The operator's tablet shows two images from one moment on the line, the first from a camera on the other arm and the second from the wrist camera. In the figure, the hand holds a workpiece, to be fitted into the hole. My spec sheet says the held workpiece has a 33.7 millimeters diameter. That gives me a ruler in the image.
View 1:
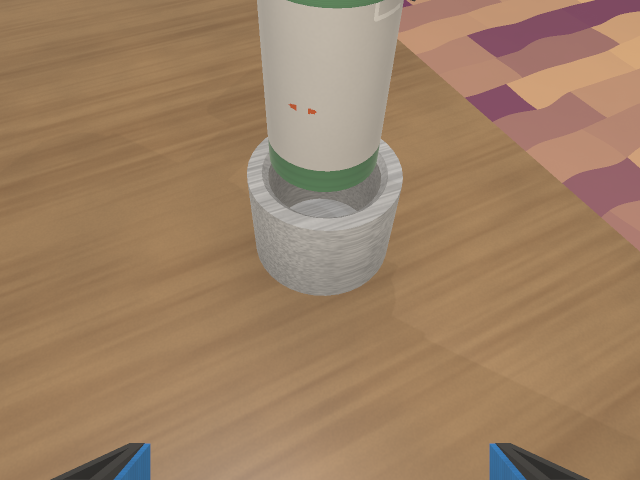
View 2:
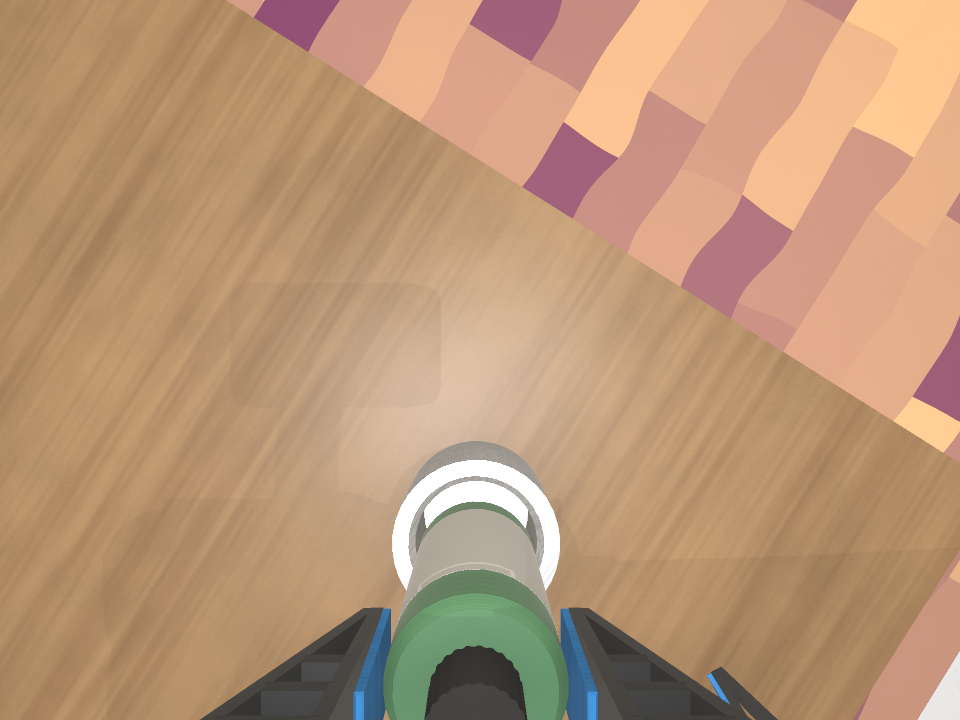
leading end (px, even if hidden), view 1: [323, 157]
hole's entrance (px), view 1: [325, 170]
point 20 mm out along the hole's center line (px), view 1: [327, 121]
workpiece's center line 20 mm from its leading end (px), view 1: [325, 104]
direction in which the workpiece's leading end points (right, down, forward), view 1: [-0.03, 0.61, 0.79]
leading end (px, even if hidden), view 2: [476, 556]
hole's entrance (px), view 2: [476, 544]
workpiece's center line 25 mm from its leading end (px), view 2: [476, 591]
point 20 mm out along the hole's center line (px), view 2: [476, 568]
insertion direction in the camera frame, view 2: [0.00, 0.00, 1.00]
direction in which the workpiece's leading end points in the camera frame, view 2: [0.00, 0.00, 1.00]
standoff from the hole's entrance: 6.8 mm
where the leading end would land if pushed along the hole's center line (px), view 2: [476, 549]
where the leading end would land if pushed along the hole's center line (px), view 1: [322, 172]

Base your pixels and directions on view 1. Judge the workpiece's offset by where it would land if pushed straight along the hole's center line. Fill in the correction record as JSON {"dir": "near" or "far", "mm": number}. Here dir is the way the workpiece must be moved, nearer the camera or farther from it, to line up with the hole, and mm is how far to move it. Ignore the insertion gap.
{"dir": "far", "mm": 1.3}

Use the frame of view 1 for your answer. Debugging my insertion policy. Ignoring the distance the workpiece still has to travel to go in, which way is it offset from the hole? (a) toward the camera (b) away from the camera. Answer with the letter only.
a

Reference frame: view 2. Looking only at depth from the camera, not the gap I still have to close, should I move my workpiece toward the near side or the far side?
Toward the near side.
